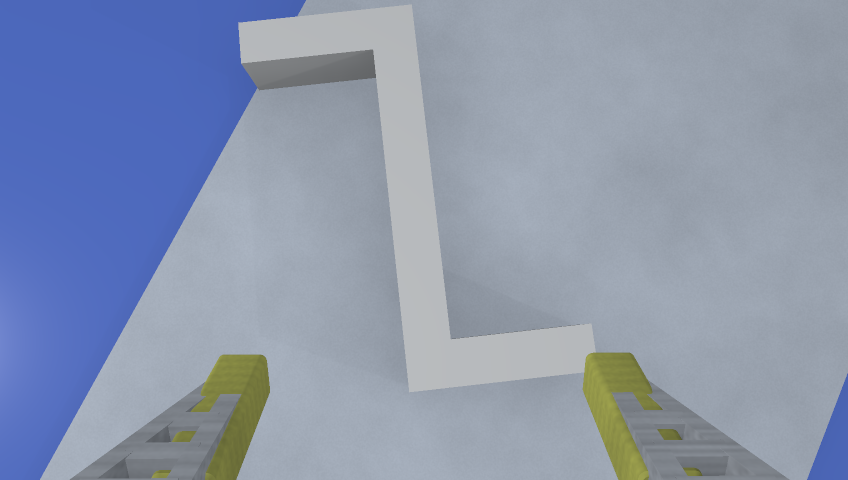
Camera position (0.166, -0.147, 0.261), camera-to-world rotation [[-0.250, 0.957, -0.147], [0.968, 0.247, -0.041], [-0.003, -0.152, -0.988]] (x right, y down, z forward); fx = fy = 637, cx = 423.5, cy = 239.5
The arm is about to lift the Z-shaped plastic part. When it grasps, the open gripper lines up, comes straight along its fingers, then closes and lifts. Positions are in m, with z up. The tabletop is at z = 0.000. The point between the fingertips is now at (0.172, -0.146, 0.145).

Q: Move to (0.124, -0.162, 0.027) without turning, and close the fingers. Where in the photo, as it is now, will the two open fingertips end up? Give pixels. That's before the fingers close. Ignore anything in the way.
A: (342, 218) and (492, 217)

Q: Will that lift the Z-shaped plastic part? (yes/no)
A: yes
